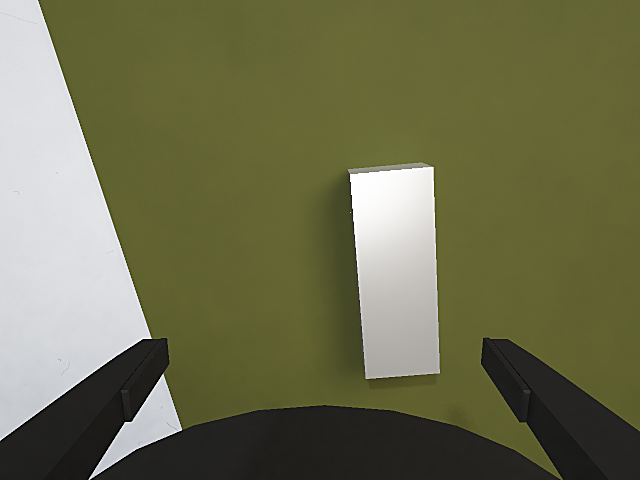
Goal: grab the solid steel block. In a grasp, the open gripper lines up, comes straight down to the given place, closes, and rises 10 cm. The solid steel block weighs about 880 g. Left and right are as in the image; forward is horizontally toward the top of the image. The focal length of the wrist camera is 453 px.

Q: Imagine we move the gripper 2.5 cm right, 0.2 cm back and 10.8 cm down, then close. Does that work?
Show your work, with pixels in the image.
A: Open fingertips: (282, 257) and (460, 257)
Their height above the table: 0.7 cm
Way in: clear.
The fingers overlap it by 1.9 cm from their tips.
Width at the pads: 3.9 cm
Once gripped, the pads press on it about 5° from head-on.
Weight: about 880 g
Center of mass: (393, 271), 0.6 cm horizontally from the middle of where it's gripped
The pads can hold that.
Answer: Yes.
